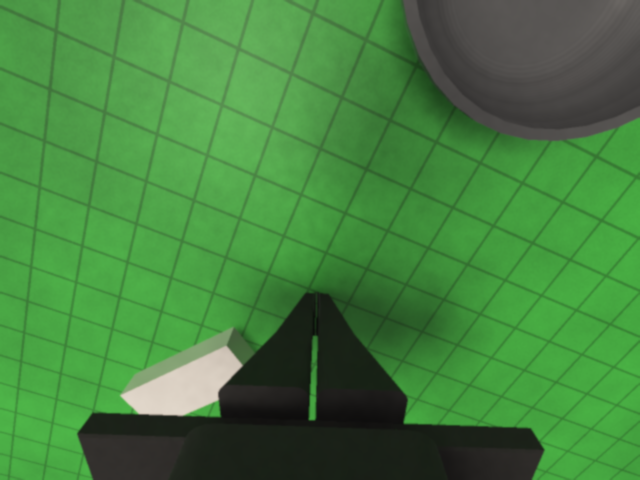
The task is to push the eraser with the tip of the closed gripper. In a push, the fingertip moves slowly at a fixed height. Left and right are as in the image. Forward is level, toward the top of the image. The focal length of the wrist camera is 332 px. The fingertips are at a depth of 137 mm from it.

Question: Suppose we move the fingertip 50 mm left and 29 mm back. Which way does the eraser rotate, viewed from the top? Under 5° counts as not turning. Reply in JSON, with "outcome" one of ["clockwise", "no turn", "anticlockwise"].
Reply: {"outcome": "anticlockwise"}

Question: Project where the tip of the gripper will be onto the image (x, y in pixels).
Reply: (205, 355)

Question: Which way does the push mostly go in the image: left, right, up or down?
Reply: left

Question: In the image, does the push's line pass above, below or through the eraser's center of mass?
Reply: Above it

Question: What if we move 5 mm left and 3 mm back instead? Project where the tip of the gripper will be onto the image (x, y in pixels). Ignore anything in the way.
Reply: (304, 308)
